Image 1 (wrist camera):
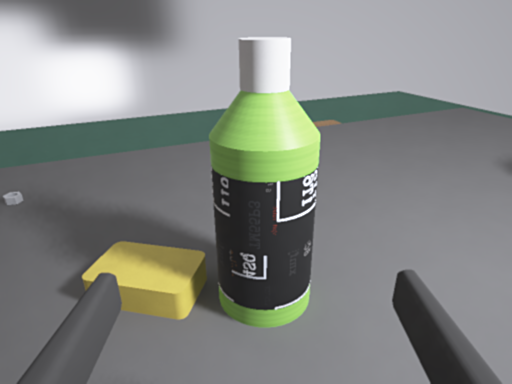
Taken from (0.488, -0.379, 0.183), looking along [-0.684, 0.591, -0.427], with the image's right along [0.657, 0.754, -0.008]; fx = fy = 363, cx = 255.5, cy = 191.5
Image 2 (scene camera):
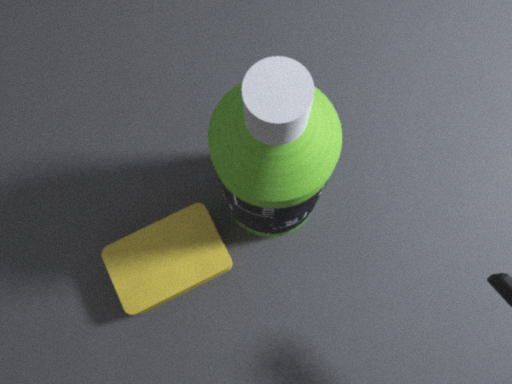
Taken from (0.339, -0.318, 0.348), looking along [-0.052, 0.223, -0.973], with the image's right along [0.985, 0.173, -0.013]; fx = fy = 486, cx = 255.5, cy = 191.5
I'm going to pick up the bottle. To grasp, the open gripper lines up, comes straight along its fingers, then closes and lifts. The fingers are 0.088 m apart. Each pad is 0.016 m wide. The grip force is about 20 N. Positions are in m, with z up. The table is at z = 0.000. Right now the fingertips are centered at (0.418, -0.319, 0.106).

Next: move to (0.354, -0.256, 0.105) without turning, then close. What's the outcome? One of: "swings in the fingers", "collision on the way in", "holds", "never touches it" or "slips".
slips
